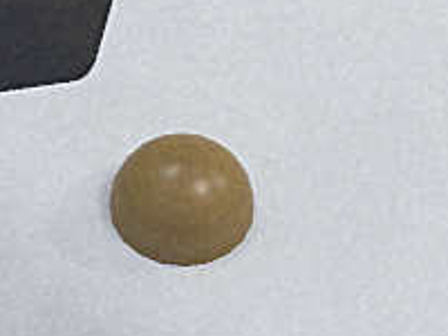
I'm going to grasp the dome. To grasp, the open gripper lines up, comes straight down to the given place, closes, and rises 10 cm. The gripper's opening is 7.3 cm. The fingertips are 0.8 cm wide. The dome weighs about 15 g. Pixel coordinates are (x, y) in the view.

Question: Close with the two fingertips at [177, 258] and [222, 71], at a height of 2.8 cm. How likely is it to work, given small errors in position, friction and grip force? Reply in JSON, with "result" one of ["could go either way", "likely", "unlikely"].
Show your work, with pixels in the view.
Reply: Way in: clear.
Between the pads: nothing. They close 0.5 cm short of it.
Answer: {"result": "unlikely"}
